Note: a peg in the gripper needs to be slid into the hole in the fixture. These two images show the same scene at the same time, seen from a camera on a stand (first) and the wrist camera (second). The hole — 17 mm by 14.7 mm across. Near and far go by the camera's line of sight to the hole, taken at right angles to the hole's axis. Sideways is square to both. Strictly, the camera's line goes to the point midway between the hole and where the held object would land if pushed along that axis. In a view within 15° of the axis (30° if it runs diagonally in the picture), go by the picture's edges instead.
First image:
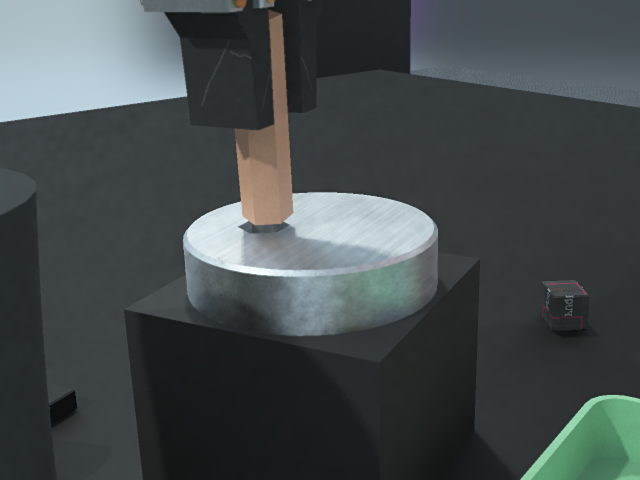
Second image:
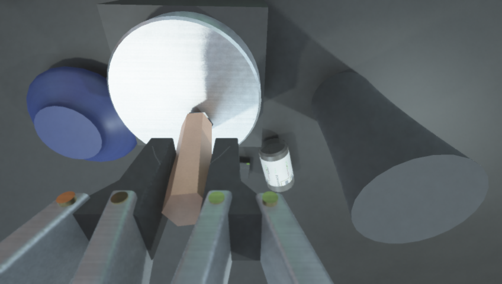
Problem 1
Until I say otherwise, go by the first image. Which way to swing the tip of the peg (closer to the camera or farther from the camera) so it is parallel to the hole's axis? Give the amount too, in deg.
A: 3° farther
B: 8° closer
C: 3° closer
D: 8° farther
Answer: B

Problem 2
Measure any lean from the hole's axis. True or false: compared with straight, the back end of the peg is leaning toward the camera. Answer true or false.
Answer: true

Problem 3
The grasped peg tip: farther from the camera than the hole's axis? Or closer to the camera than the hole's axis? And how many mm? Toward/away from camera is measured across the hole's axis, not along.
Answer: closer, 0.9 mm

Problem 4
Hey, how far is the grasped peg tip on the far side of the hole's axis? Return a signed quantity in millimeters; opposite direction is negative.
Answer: -0.9

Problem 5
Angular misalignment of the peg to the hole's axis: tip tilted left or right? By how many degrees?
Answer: right, 1°
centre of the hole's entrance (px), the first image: [263, 225]
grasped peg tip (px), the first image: [267, 214]
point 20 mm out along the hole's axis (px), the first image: [260, 165]
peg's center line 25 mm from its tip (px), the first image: [262, 141]
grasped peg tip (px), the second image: [196, 124]
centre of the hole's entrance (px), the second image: [198, 124]
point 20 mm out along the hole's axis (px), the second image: [191, 144]
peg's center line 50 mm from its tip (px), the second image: [190, 184]
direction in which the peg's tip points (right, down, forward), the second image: [-0.14, -0.50, 0.85]
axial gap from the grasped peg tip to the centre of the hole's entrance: 4.0 mm
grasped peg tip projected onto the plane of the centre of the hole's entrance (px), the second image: [198, 121]
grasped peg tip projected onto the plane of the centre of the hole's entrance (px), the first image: [268, 226]

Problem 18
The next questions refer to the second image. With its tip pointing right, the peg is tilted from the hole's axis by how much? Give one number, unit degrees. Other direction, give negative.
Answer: -6

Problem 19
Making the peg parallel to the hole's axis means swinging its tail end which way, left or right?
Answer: left
